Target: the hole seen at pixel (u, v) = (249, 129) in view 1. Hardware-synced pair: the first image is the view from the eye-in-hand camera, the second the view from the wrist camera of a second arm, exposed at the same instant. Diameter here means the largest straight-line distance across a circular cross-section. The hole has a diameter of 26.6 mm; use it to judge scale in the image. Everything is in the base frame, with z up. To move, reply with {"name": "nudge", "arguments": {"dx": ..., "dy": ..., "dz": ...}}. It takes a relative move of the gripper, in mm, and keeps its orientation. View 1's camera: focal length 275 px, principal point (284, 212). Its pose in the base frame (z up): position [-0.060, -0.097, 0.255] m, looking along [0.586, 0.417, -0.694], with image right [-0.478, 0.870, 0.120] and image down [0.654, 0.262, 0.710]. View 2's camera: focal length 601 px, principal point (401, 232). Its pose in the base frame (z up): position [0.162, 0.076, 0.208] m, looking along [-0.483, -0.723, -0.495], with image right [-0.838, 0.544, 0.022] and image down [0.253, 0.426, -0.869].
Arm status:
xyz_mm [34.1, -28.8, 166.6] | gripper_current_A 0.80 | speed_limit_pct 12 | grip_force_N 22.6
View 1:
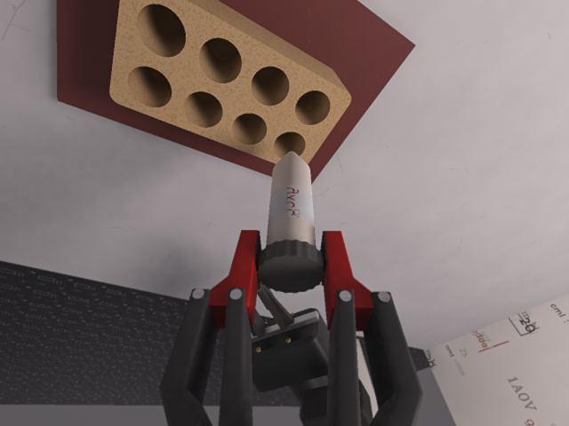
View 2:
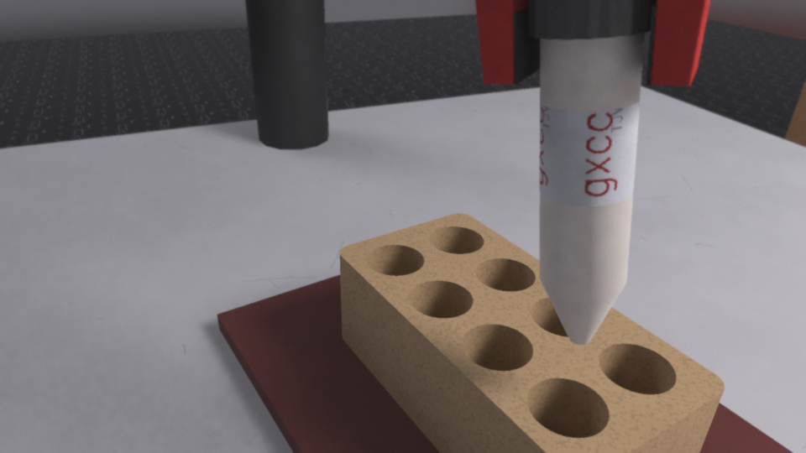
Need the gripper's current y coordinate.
-28.8 mm
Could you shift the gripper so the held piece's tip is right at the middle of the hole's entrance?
{"name": "nudge", "arguments": {"dx": 5.4, "dy": -30.6, "dz": -22.9}}
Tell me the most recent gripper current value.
0.80 A
